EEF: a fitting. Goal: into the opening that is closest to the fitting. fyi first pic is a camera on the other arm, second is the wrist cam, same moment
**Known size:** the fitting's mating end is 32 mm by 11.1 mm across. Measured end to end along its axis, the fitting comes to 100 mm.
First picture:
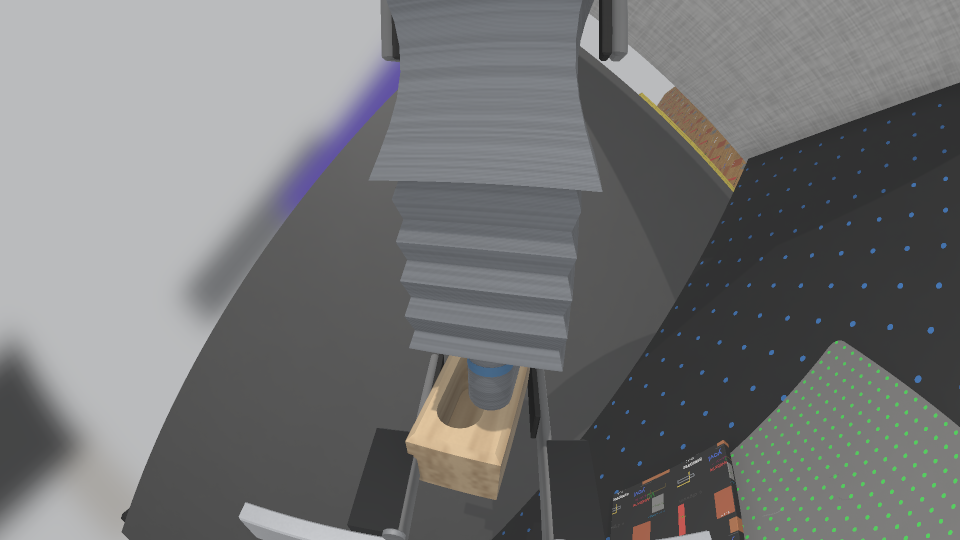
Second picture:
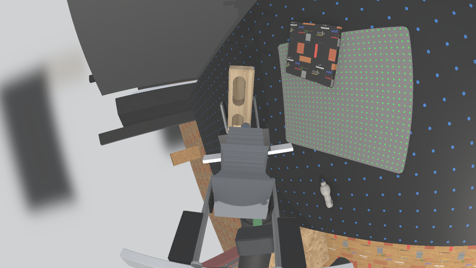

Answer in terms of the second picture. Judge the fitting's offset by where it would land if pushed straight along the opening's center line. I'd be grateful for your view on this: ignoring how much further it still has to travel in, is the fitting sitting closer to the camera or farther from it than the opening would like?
farther
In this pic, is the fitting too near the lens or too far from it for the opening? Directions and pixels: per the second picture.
Too far
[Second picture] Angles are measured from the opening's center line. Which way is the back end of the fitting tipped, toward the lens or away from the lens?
Toward the lens
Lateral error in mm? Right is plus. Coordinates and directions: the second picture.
9.1 mm
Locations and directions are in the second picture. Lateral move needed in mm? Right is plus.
-9.1 mm
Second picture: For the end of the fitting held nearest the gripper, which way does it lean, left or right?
left
